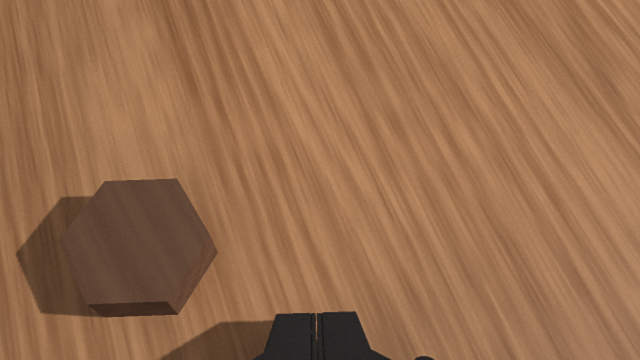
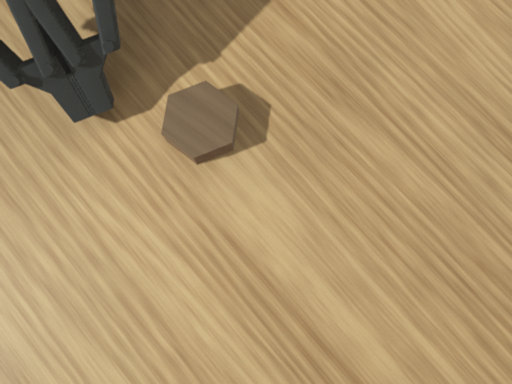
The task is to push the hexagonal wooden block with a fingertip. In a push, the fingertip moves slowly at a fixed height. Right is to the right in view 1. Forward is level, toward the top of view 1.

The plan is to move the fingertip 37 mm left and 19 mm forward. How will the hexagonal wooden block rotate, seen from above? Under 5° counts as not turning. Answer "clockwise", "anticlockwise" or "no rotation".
no rotation
